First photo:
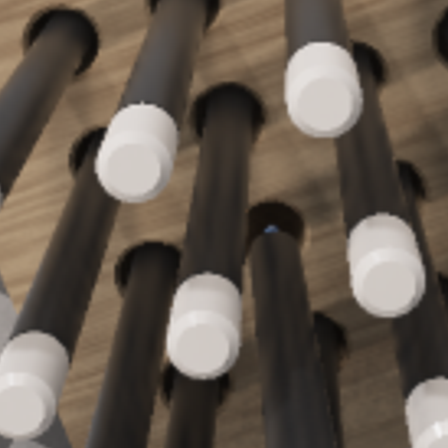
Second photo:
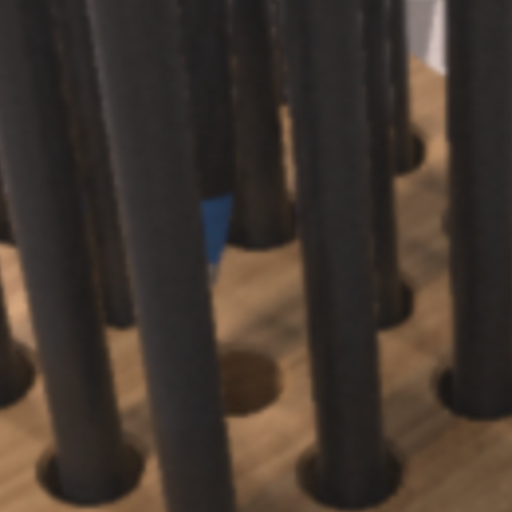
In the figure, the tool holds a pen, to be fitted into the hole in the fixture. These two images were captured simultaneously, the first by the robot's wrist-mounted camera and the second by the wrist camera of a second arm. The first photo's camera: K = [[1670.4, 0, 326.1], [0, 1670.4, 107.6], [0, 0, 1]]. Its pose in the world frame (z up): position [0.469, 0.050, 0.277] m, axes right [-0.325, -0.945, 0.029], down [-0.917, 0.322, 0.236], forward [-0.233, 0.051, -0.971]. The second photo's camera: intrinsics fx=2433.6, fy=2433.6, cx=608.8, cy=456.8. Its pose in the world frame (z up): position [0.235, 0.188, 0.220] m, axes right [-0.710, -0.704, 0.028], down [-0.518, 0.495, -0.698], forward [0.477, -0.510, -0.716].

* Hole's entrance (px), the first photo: [271, 235]
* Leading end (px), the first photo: [271, 227]
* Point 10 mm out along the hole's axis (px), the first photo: [271, 257]
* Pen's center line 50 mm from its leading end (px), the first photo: [287, 346]
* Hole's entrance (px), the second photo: [236, 378]
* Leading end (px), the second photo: [213, 283]
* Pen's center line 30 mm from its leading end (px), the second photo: [196, 48]
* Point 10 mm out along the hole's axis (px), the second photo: [228, 311]
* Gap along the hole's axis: 10 mm
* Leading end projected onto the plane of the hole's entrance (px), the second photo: [222, 352]
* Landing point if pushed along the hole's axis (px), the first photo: [271, 206]
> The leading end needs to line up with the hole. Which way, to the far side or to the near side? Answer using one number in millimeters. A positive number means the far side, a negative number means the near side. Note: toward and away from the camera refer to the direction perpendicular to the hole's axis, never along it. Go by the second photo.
-4
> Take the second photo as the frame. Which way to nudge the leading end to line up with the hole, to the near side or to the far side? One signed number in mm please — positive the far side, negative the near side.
-4
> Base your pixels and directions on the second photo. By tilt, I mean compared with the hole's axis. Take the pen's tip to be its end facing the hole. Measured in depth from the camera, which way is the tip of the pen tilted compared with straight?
Toward the camera
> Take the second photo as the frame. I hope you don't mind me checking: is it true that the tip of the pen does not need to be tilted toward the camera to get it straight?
Yes
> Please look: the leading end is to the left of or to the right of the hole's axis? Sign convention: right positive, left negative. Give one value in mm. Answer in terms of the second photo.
-1
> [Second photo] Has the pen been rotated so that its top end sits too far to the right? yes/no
yes
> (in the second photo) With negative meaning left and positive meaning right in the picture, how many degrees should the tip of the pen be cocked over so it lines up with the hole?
2°
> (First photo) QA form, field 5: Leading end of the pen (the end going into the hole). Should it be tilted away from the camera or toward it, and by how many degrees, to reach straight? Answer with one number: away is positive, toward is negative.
-2°
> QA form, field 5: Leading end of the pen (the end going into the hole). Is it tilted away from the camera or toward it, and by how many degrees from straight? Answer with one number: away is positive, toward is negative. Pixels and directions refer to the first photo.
2°
